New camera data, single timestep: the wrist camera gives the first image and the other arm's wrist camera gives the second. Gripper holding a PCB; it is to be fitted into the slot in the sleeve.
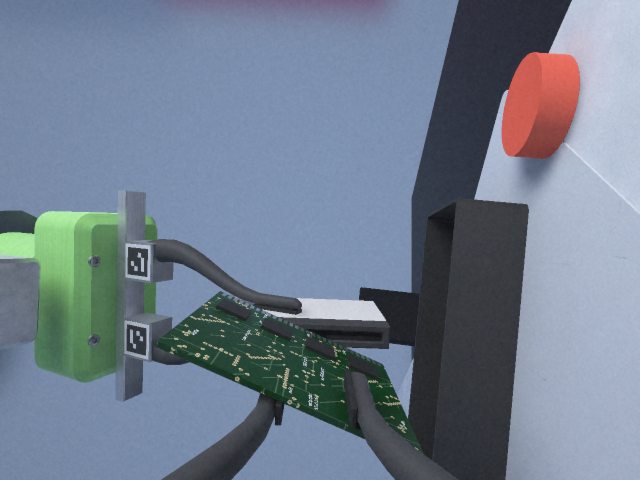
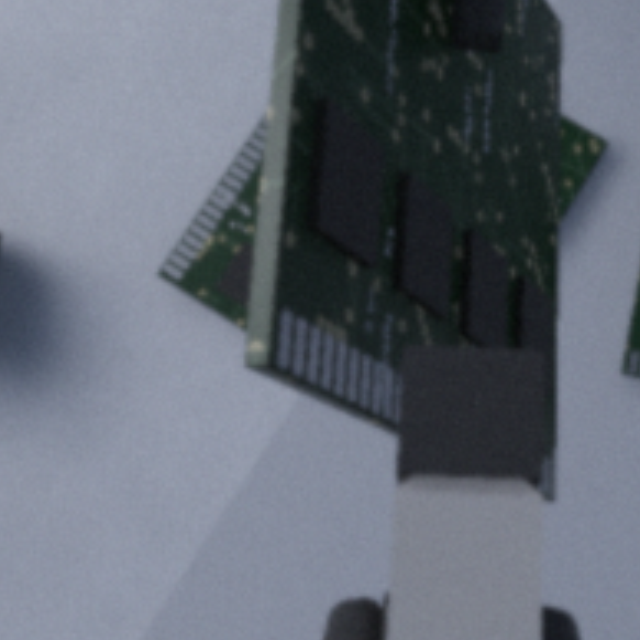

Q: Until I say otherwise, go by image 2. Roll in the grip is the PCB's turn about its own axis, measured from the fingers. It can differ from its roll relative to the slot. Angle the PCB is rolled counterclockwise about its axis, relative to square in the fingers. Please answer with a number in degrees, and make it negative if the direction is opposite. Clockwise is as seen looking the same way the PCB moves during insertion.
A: -22
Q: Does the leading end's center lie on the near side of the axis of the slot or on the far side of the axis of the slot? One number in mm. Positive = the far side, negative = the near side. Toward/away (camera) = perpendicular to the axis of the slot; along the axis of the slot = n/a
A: 3
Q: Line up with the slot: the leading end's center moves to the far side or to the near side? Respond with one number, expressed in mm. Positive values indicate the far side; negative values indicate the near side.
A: -3
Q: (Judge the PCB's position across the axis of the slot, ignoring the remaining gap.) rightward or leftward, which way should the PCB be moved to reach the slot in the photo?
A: rightward
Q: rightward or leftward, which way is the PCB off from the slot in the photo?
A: leftward
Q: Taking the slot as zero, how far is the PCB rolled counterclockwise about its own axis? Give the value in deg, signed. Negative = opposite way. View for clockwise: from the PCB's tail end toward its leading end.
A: -22
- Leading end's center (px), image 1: (301, 329)
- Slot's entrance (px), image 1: (291, 334)
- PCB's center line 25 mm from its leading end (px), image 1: (298, 355)
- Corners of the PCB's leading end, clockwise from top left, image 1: (223, 292), (380, 362), (378, 366), (221, 296)
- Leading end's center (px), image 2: (437, 451)
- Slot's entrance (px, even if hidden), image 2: (459, 448)
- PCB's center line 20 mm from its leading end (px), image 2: (447, 216)
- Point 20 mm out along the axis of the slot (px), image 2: (468, 206)
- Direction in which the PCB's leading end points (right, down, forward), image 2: [-0.04, 0.94, -0.35]
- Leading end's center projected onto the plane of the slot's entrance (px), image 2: (437, 453)
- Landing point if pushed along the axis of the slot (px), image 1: (301, 329)
